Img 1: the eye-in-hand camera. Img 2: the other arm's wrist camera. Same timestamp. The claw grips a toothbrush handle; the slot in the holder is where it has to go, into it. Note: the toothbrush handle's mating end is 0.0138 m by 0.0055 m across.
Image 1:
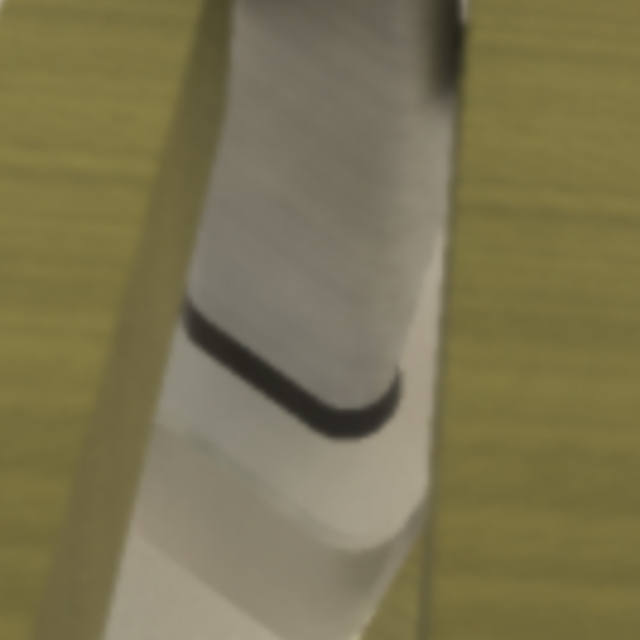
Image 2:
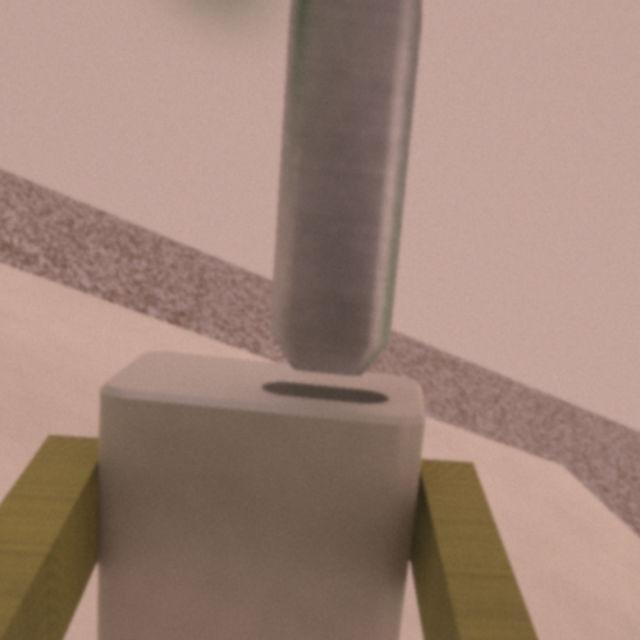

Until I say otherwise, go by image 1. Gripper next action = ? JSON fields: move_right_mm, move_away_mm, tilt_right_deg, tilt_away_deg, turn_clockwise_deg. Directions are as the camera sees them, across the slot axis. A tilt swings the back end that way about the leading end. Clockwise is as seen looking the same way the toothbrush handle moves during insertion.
{"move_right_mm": 0.2, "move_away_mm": 0.5, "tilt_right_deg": 0, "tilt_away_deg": 0, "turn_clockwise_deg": 0}
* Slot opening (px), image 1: (291, 345)
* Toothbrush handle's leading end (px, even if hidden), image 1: (288, 340)
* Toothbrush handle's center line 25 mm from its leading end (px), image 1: (311, 205)
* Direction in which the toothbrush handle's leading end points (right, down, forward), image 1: [-0.19, 0.46, 0.87]
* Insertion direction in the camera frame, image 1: [-0.19, 0.46, 0.87]
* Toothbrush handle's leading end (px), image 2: (327, 370)
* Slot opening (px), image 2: (325, 392)
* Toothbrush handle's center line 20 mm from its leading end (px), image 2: (341, 192)
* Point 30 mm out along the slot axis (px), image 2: (348, 123)
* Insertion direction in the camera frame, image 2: [-0.11, 0.95, 0.29]
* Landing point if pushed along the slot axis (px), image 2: (325, 393)
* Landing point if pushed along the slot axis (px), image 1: (286, 352)
